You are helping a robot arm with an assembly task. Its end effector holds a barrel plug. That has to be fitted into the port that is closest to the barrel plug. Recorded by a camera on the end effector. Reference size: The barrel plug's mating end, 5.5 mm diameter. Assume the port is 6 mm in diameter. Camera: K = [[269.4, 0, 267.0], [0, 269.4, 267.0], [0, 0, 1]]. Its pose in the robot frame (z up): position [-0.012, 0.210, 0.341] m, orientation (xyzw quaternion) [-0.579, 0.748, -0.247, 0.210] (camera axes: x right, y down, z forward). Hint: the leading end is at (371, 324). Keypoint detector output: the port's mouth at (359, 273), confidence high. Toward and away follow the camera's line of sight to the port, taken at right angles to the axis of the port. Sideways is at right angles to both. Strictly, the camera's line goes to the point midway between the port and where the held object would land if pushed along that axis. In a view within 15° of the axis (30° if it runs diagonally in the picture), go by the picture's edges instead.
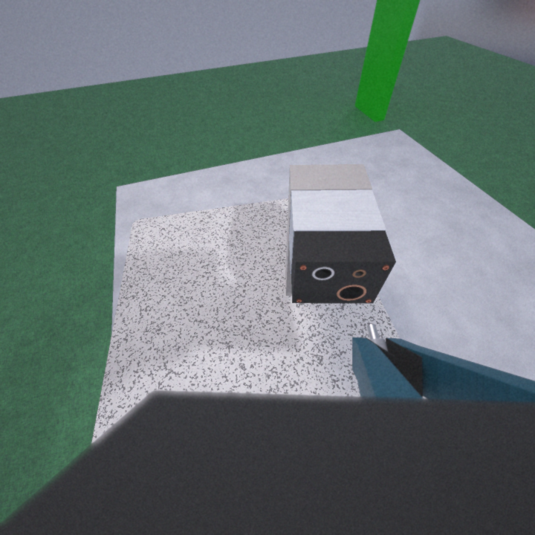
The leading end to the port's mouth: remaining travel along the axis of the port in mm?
40.0 mm

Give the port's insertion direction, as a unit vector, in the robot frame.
[0.96, -0.26, 0.00]

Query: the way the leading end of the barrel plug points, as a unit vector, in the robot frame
[0.97, -0.23, 0.03]

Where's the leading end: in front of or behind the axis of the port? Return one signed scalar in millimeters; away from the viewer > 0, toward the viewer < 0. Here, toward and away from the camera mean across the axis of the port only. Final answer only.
0.0

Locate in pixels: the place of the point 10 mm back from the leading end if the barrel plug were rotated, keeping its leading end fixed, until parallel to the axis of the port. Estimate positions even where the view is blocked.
(374, 339)

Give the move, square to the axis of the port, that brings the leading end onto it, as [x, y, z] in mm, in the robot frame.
[0.0, 0.0, 0.0]

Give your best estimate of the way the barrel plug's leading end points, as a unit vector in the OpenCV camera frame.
[-0.01, -0.81, 0.59]

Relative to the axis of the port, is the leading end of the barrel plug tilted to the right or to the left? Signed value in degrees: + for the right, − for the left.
-0.9

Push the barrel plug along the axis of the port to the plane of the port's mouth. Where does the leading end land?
(359, 273)

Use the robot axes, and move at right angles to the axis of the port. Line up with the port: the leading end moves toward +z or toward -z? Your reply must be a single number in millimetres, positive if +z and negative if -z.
0.0

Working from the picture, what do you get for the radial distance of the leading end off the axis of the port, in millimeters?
0.0
